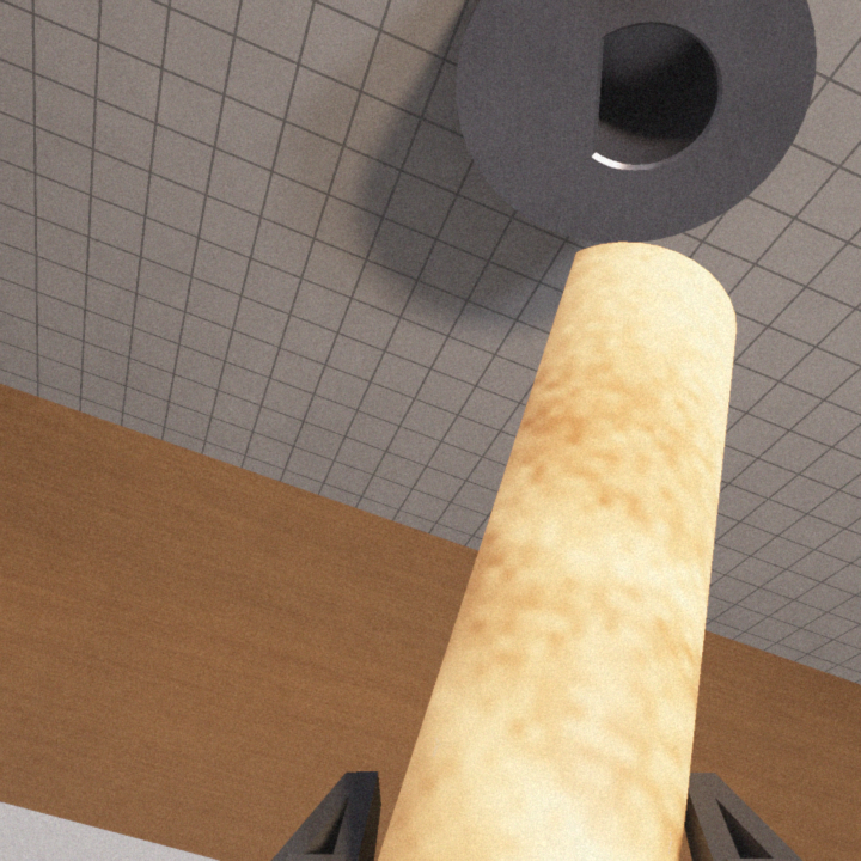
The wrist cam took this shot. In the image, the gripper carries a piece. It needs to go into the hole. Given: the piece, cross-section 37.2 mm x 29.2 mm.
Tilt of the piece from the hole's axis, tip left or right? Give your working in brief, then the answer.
Tip at (629, 327)
50 mm back along its center line: (578, 545)
If it were straight, that would be at (627, 554)
The difference has a component of 49.2 px left
At about 7.0 px/mm, that's 49.2 / 7.0 = 7.0 mm
Its tail end leans asin(7.0 / 50) = 8° that way, so its tip points right
So: Right
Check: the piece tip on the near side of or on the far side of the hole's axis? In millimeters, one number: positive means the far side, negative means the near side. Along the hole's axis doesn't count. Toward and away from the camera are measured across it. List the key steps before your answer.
Tip at (629, 327), hole at (642, 101)
Gap along the axis ≈ 89.9 mm
Pushed straight in, it lands at (631, 97)
Its miss has a component of 4.6 px to the near side
Scale that way ≈ 3.74 px/mm
Offset = 4.6 / 3.74 = 1.2 mm
So: -1.2
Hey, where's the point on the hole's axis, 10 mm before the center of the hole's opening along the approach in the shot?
(642, 120)
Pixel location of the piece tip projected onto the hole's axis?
(644, 332)
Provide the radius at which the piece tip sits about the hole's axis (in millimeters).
2.9
